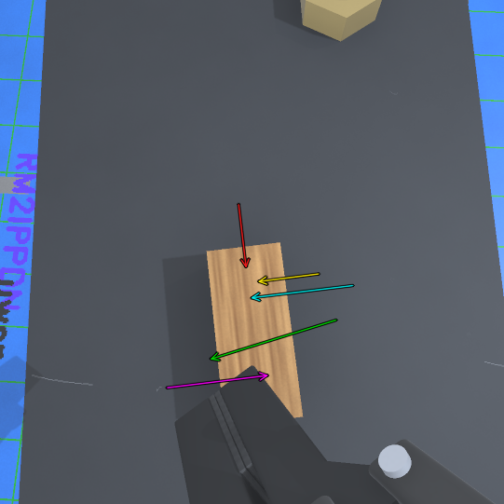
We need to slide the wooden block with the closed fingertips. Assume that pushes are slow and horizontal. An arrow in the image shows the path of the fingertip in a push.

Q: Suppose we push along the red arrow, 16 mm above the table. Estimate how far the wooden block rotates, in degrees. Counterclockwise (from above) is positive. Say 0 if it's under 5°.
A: 0
